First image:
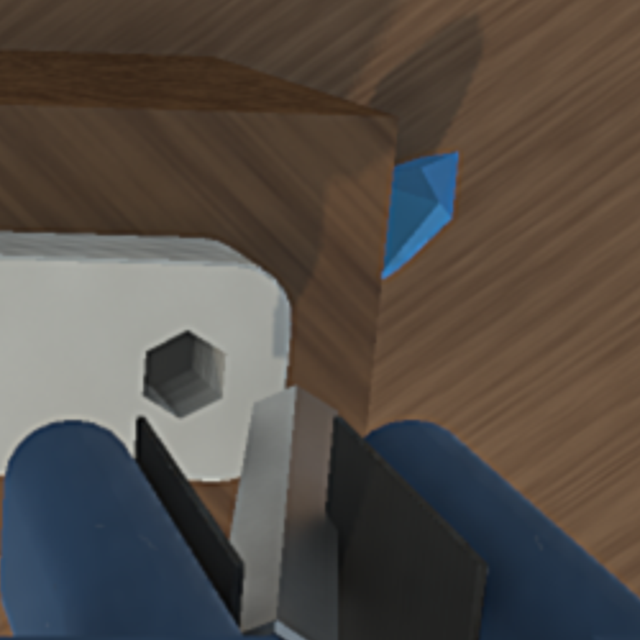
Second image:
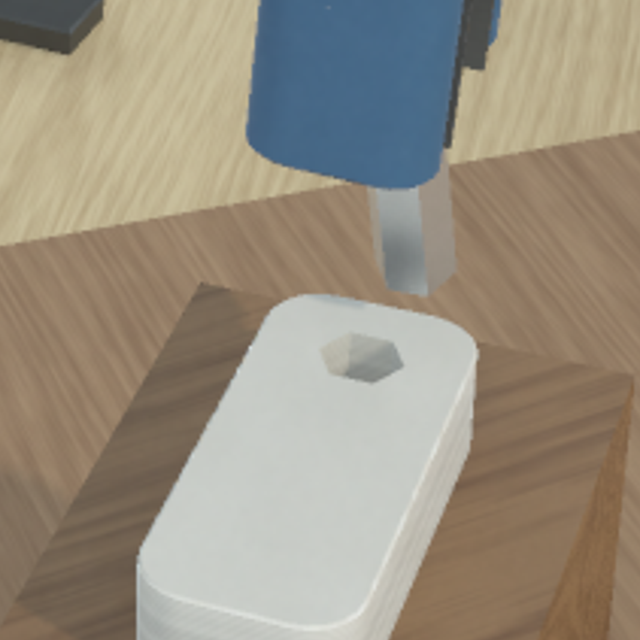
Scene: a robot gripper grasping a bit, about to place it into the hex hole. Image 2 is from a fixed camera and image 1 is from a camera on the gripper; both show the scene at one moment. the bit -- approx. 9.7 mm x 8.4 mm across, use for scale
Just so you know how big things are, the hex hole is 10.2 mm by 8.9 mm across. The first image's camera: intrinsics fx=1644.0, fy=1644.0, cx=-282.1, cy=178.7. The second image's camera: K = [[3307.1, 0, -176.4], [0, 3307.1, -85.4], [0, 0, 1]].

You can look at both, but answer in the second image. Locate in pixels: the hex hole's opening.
[361, 357]

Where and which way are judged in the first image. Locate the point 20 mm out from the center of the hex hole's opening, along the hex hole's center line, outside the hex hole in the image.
[241, 433]

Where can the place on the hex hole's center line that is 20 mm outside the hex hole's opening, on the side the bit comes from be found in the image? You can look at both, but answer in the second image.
[369, 213]

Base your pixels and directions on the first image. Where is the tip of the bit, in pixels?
[293, 427]

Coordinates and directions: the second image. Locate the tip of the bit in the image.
[415, 267]

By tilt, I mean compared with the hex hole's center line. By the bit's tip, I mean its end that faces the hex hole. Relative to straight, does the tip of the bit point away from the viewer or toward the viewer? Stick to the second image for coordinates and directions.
away

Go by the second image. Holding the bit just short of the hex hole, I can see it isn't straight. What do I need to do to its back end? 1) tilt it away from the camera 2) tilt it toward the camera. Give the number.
1

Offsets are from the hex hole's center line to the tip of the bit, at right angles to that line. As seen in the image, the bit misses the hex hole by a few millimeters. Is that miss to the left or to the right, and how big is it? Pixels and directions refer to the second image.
To the right, 5.6 mm

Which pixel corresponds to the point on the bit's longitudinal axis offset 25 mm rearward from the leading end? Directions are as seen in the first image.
[287, 501]

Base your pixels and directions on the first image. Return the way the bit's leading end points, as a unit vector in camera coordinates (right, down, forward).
[0.35, -0.13, 0.93]

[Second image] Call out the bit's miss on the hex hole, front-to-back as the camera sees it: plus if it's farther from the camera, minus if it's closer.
+9.0 mm

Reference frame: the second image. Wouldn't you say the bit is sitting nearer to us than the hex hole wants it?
No

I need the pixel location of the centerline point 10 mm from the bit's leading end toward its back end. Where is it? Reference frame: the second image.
[411, 215]

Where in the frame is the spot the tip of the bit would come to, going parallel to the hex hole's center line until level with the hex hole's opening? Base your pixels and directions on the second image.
[412, 317]

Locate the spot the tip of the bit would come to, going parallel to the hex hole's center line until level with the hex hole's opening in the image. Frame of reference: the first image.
[271, 407]

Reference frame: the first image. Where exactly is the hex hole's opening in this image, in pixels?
[184, 374]

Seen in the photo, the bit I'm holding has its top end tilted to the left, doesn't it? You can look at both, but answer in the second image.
Yes

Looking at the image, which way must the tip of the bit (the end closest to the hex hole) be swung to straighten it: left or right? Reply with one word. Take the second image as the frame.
left
